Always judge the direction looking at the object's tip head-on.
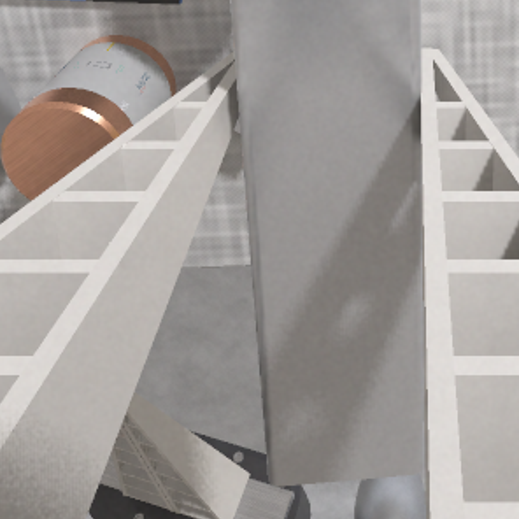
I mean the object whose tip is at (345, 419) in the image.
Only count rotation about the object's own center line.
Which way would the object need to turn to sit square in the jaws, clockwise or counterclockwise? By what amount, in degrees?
5 degrees counterclockwise
